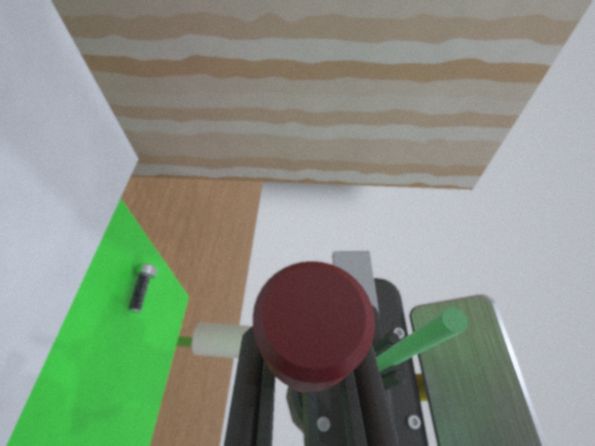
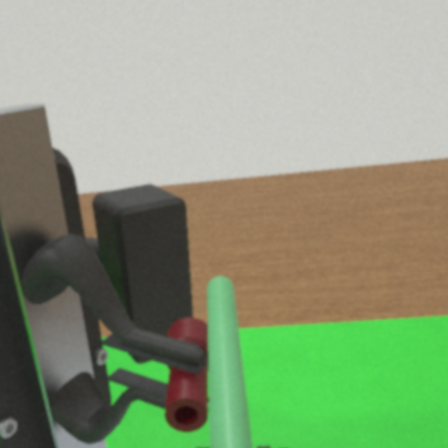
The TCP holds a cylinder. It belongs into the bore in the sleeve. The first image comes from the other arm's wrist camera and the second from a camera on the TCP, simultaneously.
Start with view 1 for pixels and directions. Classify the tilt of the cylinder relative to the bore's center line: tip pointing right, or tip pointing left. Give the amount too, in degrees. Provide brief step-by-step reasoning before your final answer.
Tip at (455, 319)
50 mm back along its center line: (384, 361)
If it were straight, that would be at (387, 362)
The difference has a component of 3.6 px left
At about 3.17 px/mm, that's 3.6 / 3.17 = 1.1 mm
Its tail end leans asin(1.1 / 50) = 1° that way, so its tip points right
Answer: 1° right

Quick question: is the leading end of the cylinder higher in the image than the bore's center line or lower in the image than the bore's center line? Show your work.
Tip at (455, 319), bore at (304, 363)
Gap along the axis ≈ 0.2 mm
Pushed straight in, it lands at (455, 319)
Its miss has a component of 44.6 px up in the image
Scale that way ≈ 5.81 px/mm
Offset = 44.6 / 5.81 = 7.7 mm
Answer: higher

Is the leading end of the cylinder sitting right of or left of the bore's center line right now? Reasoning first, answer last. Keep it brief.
Tip at (455, 319), bore at (304, 363)
Gap along the axis ≈ 0.2 mm
Pushed straight in, it lands at (455, 319)
Its miss has a component of 157.0 px right
Scale that way ≈ 5.59 px/mm
Offset = 157.0 / 5.59 = 28.1 mm
Answer: right
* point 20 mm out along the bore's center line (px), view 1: (301, 377)
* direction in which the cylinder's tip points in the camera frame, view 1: [0.02, -0.49, -0.87]
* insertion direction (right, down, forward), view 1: [0.00, -0.50, -0.87]
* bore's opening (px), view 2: (186, 415)
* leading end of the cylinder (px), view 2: (220, 288)
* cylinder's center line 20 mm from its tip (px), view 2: (224, 354)
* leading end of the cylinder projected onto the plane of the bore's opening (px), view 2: (220, 287)
